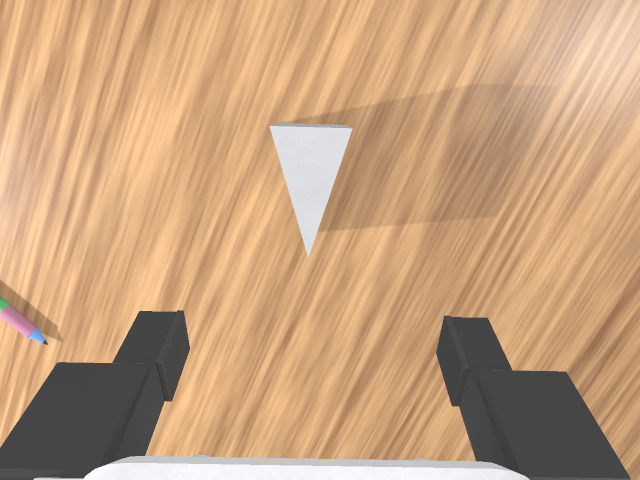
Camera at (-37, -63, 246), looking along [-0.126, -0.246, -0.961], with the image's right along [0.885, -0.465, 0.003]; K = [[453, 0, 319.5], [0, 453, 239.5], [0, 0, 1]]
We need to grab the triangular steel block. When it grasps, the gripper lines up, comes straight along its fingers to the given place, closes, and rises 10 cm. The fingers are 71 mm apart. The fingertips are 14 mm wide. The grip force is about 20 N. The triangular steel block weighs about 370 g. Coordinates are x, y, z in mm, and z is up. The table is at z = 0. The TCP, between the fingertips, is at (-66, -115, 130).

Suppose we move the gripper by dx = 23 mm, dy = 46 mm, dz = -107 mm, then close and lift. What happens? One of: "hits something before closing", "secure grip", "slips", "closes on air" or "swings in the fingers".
secure grip
